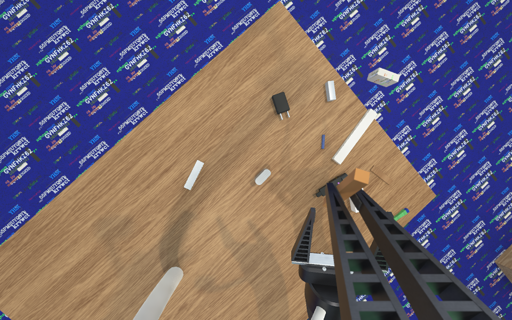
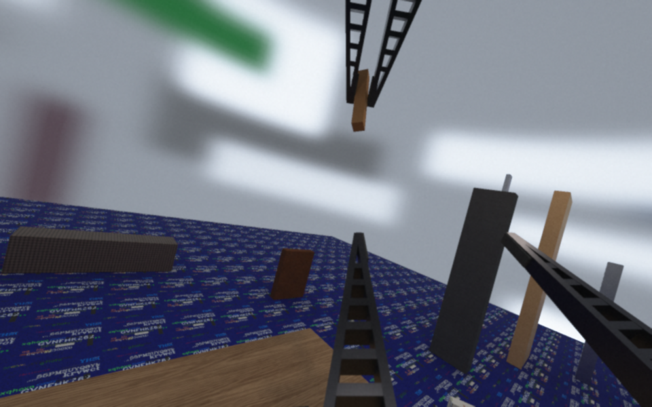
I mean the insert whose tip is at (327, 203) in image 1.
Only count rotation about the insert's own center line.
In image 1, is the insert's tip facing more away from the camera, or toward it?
Away
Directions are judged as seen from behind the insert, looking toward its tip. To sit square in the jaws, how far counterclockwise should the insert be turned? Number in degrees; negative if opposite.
22
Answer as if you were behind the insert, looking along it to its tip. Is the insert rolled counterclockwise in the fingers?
No
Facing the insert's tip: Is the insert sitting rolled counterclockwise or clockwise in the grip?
Counterclockwise
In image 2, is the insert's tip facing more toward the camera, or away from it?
Toward
